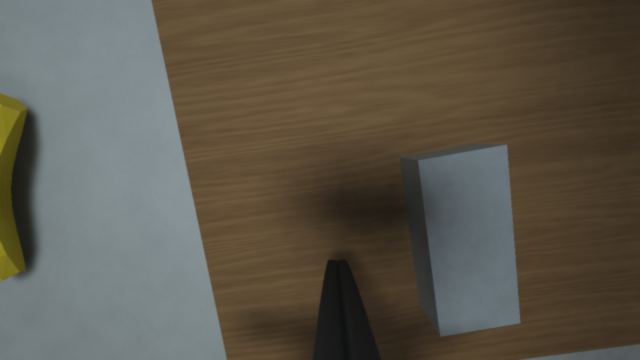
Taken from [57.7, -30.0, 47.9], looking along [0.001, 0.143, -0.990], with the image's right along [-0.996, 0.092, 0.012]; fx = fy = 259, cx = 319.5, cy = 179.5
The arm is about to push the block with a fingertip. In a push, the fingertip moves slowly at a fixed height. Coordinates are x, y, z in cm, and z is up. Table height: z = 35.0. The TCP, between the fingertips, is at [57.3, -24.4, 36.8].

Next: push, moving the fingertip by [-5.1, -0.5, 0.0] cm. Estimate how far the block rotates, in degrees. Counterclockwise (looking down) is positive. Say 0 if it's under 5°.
0

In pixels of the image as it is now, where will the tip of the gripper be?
[449, 243]

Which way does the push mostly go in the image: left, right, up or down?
right

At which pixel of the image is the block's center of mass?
[456, 235]

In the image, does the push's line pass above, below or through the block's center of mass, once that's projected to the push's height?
Through it
